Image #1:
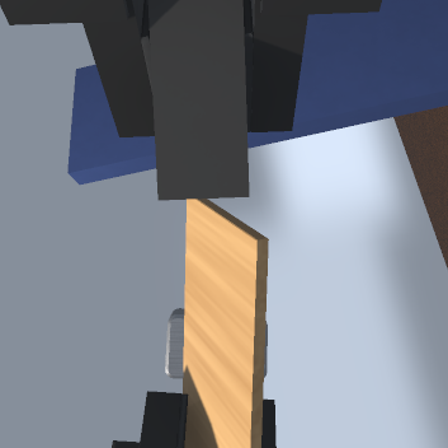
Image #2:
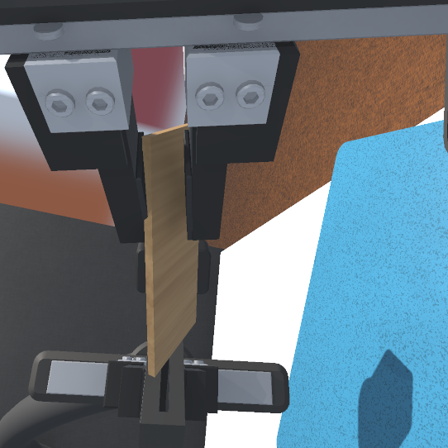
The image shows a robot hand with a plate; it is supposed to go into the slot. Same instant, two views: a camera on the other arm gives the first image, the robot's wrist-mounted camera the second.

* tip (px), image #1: (223, 212)
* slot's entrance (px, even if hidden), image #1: (209, 154)
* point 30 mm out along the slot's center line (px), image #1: (214, 279)
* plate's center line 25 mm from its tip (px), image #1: (220, 315)
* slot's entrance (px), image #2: (165, 373)
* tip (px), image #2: (174, 346)
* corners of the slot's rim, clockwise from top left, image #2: (162, 342), (170, 342), (168, 412), (159, 411)
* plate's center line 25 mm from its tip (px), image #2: (174, 293)
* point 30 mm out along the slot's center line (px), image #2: (170, 313)
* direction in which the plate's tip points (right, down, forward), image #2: [-0.01, 0.93, 0.36]
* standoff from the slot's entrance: 13.6 mm
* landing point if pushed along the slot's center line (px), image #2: (172, 371)
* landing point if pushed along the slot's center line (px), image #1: (221, 155)
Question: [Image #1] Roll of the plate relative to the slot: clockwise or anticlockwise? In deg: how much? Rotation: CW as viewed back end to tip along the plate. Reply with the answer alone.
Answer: 28° clockwise
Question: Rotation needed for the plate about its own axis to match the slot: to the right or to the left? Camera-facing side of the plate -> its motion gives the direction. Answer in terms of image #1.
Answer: left
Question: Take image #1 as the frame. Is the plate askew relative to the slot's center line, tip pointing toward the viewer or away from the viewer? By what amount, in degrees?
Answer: 0°
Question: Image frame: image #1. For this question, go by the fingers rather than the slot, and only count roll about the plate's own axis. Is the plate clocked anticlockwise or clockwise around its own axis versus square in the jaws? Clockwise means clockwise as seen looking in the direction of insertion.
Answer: clockwise
